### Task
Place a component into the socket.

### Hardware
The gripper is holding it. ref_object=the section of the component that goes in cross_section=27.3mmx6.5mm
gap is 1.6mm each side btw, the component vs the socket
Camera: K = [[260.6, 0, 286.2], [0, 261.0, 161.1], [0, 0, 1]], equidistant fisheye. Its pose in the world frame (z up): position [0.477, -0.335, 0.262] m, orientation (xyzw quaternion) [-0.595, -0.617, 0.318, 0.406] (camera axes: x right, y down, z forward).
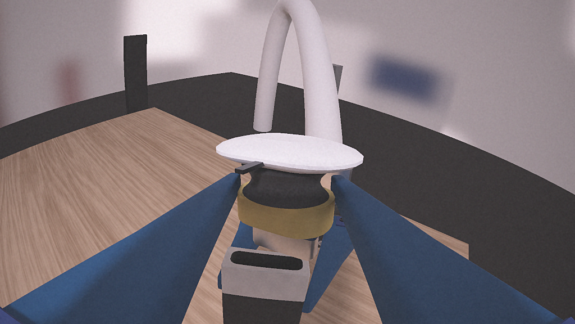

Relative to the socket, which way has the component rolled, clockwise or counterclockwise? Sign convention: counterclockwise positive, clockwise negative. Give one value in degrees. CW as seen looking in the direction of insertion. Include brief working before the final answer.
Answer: Across its tip, its midline runs from (257, 240) to (313, 257)
Matched to the socket, that would run from (251, 247) to (316, 249)
So it's rolled about 28° clockwise
So: -28
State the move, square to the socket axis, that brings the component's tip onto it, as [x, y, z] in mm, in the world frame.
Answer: [-2.3, -6.3, -0.6]
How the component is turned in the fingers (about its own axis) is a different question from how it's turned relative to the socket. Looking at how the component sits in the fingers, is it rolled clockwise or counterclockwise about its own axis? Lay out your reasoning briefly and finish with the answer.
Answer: Across its tip, its midline runs from (257, 240) to (313, 257)
Square in the fingers, that would run from (251, 247) to (316, 249)
So it's rolled about 28° clockwise
So: clockwise
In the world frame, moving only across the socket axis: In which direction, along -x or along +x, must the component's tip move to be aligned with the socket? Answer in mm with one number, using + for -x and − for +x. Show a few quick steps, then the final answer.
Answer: Move right ≈ -6.5 mm, along [0.09, 1.00, 0.02]
Move to the far side ≈ 1.8 mm, along [-0.97, 0.09, -0.23]
x: -6.5 × 0.09 + 1.8 × -0.97 = -2.3 mm
So: 2.3
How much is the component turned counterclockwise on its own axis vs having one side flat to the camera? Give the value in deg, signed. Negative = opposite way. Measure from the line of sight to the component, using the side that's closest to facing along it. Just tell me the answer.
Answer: -28
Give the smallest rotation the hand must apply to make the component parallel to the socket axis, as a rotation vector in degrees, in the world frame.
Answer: [-5, 1, -1]
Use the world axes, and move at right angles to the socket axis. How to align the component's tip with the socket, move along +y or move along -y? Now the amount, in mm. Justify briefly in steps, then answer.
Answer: Move right ≈ -6.5 mm, along [0.09, 1.00, 0.02]
Move to the far side ≈ 1.8 mm, along [-0.97, 0.09, -0.23]
y: -6.5 × 1.0 + 1.8 × 0.09 = -6.3 mm
So: 6.3 mm -y
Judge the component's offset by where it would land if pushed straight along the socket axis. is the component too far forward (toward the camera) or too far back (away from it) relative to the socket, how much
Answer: too far forward, 1.8 mm
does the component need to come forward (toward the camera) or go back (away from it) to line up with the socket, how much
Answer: back, 1.8 mm
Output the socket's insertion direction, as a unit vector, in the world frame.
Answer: [0.23, 0.00, -0.97]
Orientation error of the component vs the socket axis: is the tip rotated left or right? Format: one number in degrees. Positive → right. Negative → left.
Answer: 5
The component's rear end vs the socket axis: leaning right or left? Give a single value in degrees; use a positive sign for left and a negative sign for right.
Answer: 5
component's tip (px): (283, 249)
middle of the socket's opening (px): (266, 260)
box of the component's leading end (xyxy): [254, 238, 315, 260]
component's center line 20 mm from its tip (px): (284, 203)
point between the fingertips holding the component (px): (285, 181)
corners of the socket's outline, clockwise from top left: (233, 249), (302, 257), (303, 271), (228, 262)
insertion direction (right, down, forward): [-0.11, 0.96, 0.25]
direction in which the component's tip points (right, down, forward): [-0.02, 0.97, 0.25]
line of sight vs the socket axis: 53°
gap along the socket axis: 8.2 mm
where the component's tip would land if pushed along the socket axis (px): (281, 264)
